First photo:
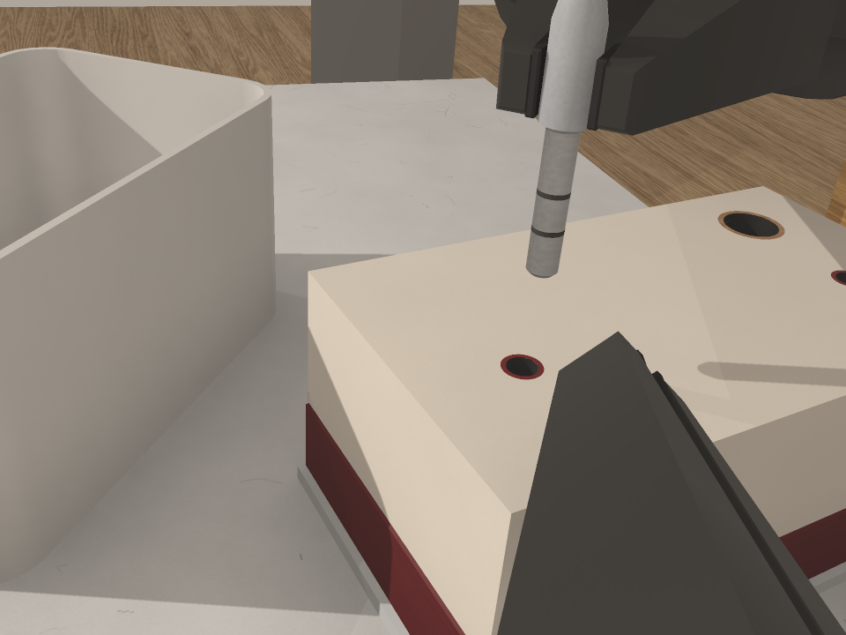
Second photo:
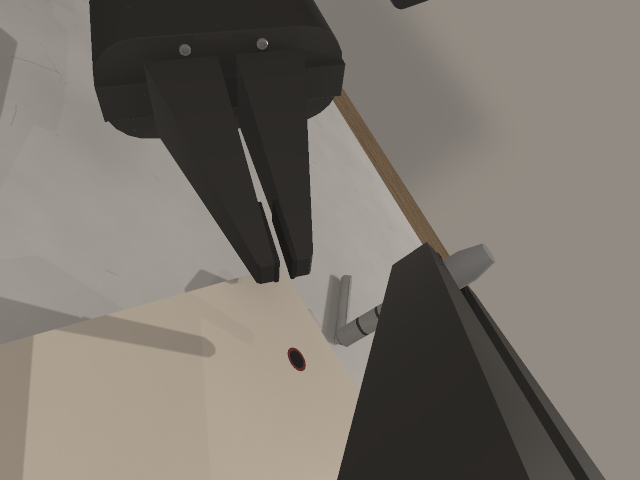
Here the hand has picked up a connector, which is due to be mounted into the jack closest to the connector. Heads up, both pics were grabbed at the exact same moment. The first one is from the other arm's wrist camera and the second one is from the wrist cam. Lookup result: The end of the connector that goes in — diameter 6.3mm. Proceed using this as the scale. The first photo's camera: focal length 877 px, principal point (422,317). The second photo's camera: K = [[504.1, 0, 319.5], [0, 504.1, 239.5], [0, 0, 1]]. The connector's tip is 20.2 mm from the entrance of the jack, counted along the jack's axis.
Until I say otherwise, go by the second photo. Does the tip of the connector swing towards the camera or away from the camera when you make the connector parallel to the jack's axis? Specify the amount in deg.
towards, 1°

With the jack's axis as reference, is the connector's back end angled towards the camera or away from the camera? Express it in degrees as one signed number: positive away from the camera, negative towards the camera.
-1

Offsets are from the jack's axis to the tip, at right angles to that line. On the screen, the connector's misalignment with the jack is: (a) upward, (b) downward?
(b) downward

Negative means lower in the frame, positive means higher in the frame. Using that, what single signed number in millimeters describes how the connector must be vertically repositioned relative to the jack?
+2 mm

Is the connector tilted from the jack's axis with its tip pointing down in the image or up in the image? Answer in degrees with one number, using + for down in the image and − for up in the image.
-2

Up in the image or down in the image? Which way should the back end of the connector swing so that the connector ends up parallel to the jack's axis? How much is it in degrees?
up, 2°

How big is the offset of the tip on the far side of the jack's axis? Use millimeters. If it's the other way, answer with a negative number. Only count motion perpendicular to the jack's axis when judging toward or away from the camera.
-3

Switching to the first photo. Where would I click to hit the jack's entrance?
(522,366)

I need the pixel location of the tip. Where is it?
(541,273)

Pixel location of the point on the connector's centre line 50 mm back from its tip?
(582,7)

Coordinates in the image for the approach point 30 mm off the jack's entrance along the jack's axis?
(542,235)

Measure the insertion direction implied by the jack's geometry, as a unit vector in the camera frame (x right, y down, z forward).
[-0.07, 0.85, 0.52]

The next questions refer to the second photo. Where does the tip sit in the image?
(340,339)

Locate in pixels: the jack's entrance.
(296,359)

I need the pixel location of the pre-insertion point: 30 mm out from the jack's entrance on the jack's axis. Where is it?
(363,316)

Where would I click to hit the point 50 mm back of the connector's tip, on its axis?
(474,261)

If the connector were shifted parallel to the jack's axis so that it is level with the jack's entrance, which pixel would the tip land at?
(296,367)

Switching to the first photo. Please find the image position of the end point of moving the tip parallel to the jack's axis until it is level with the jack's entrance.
(527,358)
